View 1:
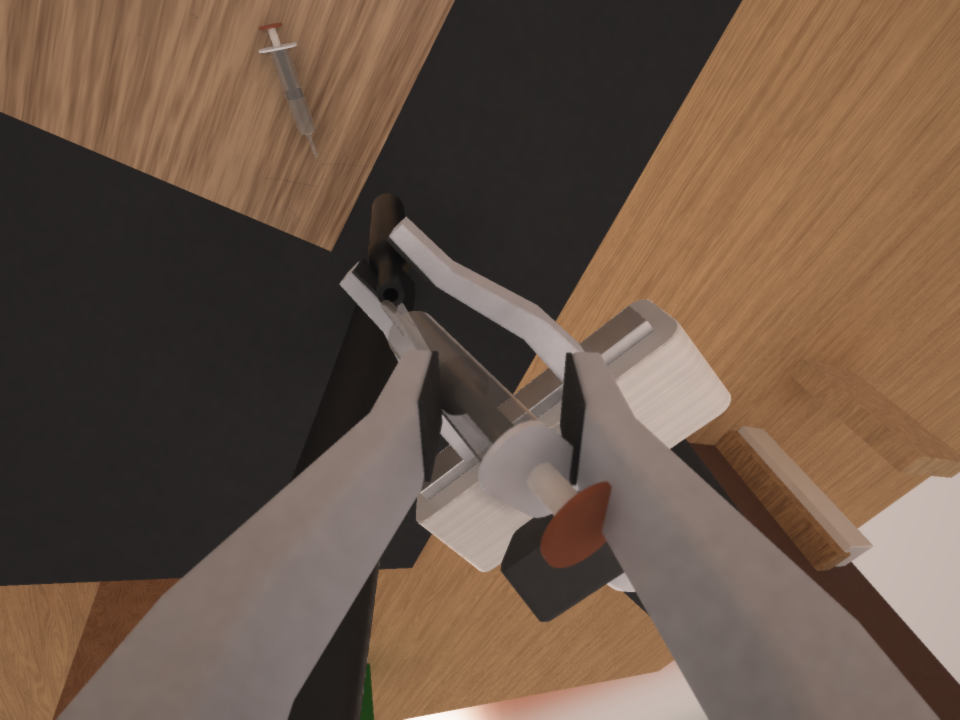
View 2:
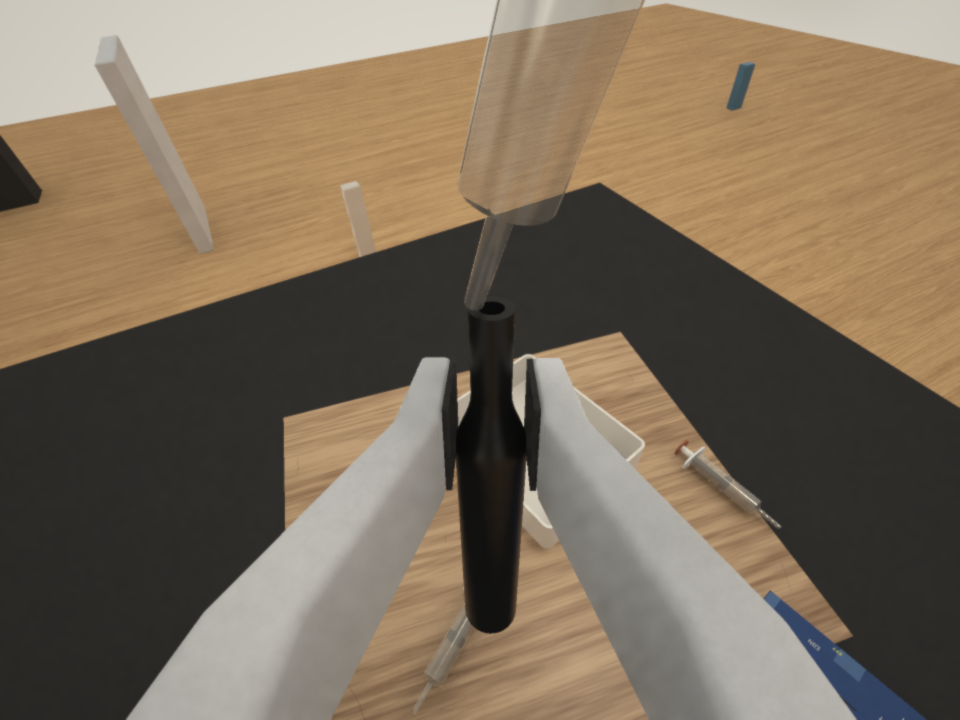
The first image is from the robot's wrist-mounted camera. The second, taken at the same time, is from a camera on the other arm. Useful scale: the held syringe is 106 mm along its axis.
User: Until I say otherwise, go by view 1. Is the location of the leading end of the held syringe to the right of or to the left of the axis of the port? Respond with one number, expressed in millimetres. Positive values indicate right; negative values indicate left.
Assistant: -2

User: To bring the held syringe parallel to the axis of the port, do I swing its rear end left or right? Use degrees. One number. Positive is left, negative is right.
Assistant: +20

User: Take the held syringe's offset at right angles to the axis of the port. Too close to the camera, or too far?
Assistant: Too far.

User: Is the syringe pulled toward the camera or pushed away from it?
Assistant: pushed
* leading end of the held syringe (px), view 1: (385, 305)
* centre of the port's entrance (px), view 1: (390, 295)
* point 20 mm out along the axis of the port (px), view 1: (391, 320)
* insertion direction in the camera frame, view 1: [-0.17, -0.52, 0.84]
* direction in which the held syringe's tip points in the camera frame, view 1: [-0.49, -0.47, 0.73]
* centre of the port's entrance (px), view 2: (491, 308)
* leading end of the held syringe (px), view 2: (473, 303)
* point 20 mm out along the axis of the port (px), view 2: (491, 205)
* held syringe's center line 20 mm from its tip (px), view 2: (501, 214)
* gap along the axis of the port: 2 mm
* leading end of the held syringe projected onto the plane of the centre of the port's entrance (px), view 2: (473, 310)
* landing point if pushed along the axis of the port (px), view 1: (385, 303)
